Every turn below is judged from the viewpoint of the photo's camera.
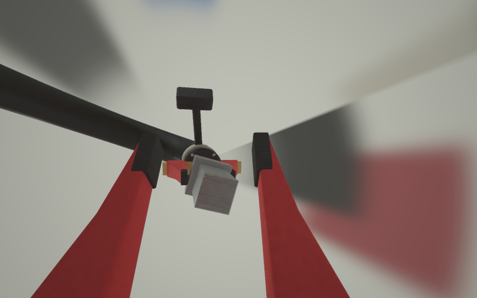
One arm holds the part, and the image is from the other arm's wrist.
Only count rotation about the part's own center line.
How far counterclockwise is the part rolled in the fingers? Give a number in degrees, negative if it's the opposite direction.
-16
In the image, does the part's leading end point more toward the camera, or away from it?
toward
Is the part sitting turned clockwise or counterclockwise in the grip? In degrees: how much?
clockwise, 16°
